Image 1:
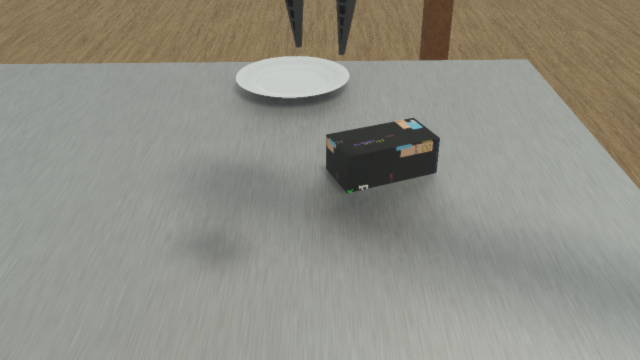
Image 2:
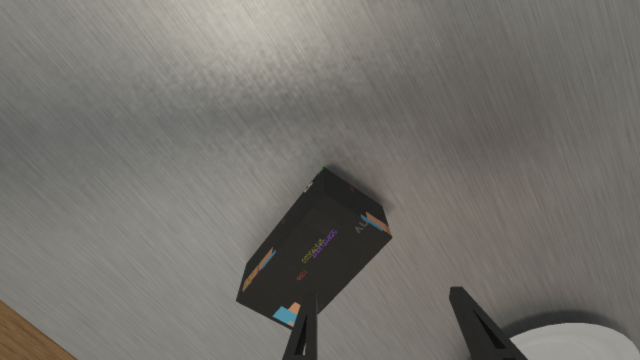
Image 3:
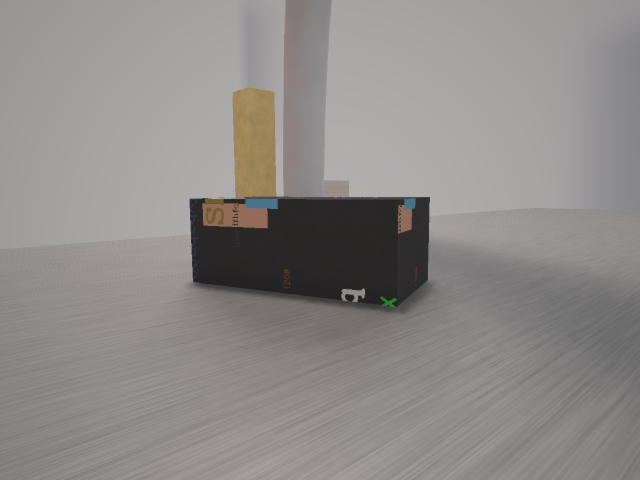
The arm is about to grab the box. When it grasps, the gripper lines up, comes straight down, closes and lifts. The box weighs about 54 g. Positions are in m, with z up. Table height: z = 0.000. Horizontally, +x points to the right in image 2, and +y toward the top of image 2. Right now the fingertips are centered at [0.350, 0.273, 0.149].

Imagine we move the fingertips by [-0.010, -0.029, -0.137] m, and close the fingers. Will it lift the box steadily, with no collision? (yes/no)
no

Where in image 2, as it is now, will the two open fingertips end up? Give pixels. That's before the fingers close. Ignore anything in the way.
[303, 182] and [360, 180]

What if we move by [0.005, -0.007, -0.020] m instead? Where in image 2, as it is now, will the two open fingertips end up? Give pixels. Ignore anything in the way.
[333, 272] and [443, 268]

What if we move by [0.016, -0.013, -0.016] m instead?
[364, 292] and [475, 288]

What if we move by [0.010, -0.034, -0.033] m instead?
[342, 304] and [435, 301]
